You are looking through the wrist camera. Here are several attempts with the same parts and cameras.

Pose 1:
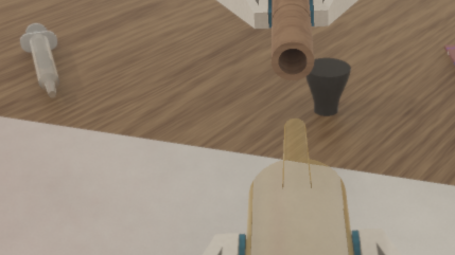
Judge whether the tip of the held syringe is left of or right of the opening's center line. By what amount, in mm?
0 mm
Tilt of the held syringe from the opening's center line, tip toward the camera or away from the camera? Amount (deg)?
0°

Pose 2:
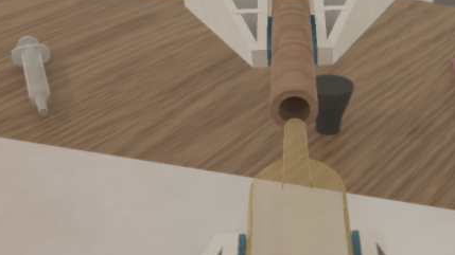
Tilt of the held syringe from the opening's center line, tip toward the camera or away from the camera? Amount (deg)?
0°

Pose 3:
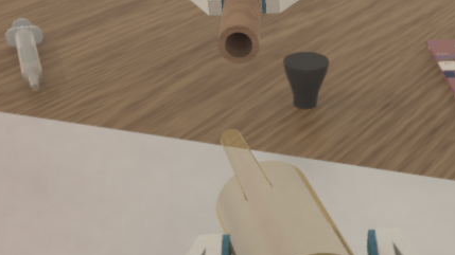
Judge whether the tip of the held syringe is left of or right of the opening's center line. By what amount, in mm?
0 mm
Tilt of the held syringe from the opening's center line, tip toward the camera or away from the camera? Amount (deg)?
5° away

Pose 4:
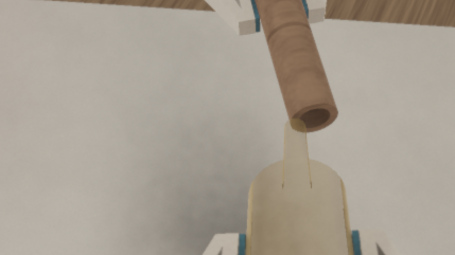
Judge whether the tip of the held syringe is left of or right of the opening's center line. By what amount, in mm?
4 mm left
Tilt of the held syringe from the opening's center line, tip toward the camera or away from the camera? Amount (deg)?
26° away

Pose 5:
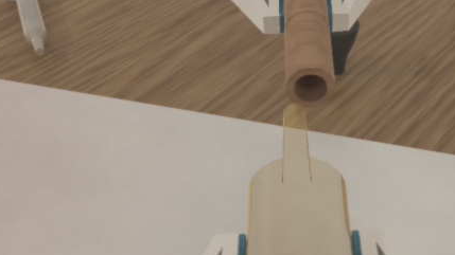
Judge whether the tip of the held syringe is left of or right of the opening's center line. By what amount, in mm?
3 mm left
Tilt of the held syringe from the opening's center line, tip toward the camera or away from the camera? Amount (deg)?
0°

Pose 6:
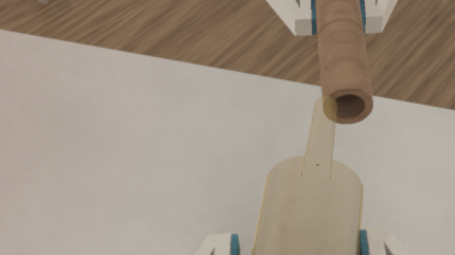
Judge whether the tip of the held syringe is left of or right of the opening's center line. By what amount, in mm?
4 mm left
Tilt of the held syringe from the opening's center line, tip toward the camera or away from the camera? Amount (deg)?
4° away

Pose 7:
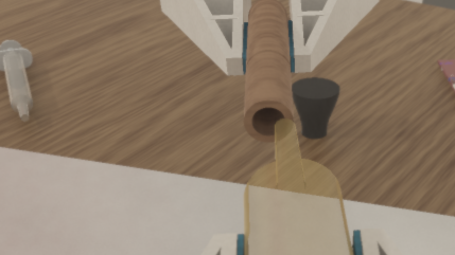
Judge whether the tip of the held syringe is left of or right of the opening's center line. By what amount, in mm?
3 mm right
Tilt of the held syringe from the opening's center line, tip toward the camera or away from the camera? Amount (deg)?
0°

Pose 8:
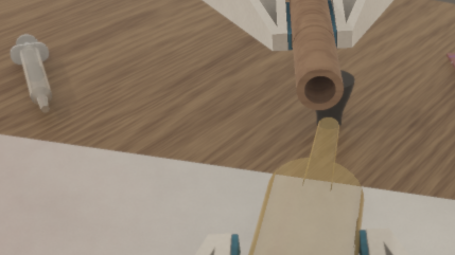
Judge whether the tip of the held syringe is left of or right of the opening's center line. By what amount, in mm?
1 mm right
